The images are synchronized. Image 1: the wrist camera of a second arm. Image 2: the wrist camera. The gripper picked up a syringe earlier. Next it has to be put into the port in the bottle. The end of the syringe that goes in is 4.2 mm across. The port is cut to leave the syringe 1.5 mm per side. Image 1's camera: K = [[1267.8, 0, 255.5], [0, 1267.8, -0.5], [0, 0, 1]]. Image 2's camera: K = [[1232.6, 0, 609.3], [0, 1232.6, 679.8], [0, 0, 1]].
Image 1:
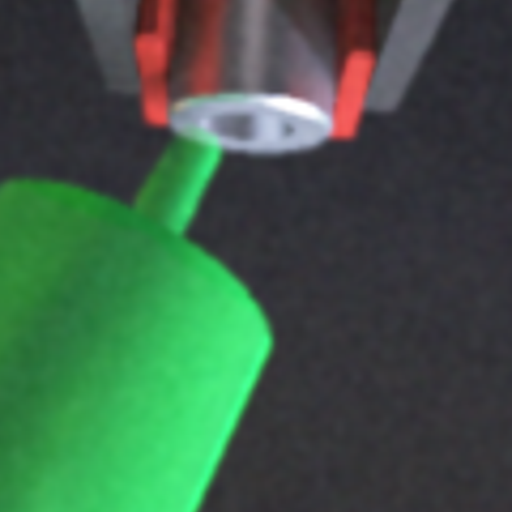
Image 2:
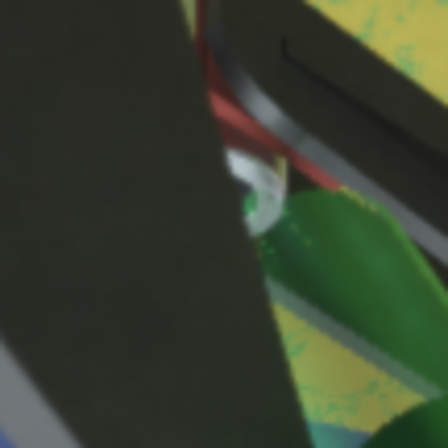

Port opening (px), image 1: (248, 127)
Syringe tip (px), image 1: (200, 139)
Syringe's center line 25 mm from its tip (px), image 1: (39, 430)
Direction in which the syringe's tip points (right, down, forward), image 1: [0.40, -0.71, 0.58]
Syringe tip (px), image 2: (259, 201)
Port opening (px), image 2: (224, 196)
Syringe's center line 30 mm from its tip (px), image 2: (378, 390)
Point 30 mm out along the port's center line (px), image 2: (218, 419)
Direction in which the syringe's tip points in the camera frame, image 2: [-0.51, -0.78, 0.36]
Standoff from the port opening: 1.9 mm
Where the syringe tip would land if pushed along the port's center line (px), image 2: (259, 188)
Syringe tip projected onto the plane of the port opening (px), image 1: (202, 116)

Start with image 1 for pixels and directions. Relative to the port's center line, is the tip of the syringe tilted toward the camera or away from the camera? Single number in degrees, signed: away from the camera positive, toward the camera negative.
+15

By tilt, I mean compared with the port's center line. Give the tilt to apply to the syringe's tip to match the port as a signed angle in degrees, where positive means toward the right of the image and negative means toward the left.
-20°

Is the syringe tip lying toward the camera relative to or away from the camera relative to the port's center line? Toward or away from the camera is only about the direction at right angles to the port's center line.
Toward

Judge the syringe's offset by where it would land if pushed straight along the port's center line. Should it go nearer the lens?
No

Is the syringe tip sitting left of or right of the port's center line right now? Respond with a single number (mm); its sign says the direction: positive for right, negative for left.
-3.7

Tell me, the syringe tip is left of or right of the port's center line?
Left

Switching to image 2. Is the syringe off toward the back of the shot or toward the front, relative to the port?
Toward the front

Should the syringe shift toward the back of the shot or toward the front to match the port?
Toward the back
